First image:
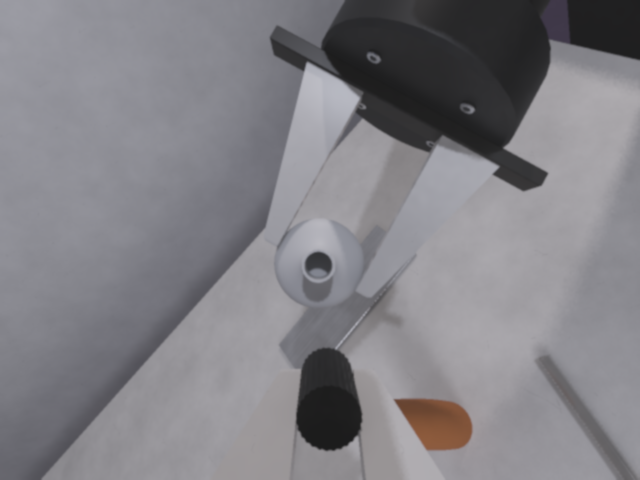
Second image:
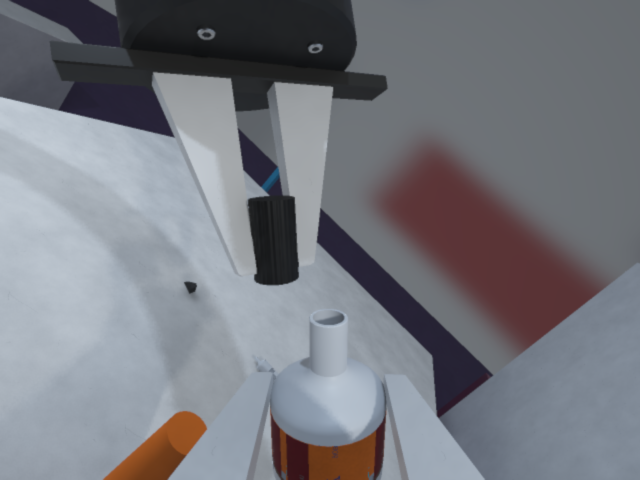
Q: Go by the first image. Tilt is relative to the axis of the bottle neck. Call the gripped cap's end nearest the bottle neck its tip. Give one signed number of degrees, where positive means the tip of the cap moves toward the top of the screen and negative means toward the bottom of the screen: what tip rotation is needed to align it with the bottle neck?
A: -3.2
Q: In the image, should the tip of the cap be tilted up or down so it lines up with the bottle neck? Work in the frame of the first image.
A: down
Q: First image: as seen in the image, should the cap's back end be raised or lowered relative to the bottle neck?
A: it should be raised.
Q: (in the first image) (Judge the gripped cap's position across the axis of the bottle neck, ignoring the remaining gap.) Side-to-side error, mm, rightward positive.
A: 2.5 mm
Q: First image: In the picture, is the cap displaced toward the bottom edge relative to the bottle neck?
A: Yes
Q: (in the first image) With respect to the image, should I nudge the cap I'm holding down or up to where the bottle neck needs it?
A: up
